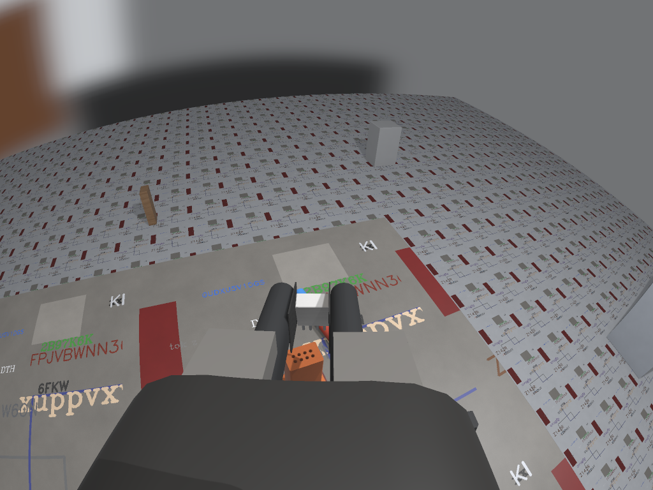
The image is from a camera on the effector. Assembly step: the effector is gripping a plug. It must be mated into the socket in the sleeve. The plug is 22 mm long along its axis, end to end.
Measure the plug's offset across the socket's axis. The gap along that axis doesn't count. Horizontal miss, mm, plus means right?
5 mm
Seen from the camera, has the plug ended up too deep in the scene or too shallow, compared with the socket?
Too deep
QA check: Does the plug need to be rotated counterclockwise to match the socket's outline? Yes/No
Yes
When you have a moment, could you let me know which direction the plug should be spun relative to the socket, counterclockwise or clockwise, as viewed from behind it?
Counterclockwise
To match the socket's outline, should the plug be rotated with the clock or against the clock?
against
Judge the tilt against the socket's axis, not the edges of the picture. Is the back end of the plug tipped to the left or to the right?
left
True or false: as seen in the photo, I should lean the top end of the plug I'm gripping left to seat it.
False
